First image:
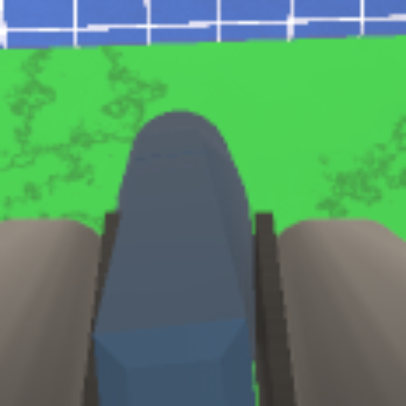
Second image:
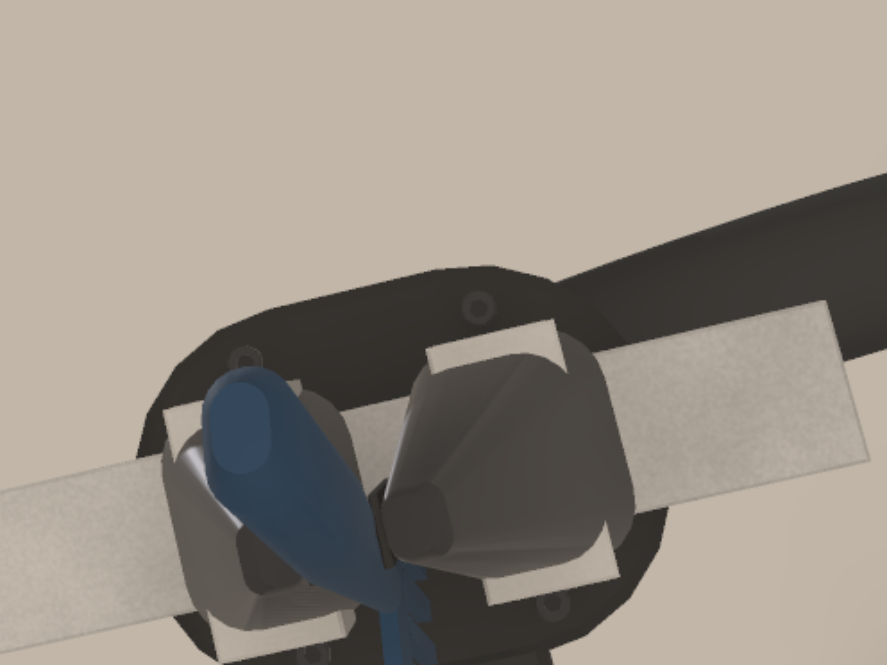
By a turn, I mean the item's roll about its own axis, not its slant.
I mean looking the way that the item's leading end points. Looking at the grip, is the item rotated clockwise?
No

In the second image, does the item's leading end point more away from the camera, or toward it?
Toward

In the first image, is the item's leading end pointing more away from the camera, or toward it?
Away

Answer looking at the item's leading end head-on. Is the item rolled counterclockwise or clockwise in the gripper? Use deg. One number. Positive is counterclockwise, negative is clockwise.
-6
